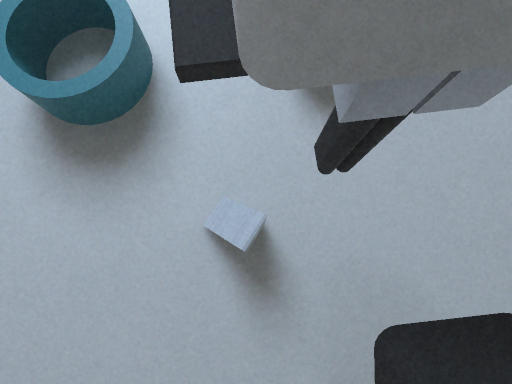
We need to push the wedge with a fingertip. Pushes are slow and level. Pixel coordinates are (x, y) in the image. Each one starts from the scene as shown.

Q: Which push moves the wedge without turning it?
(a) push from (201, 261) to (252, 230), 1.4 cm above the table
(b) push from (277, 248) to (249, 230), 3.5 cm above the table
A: (b)
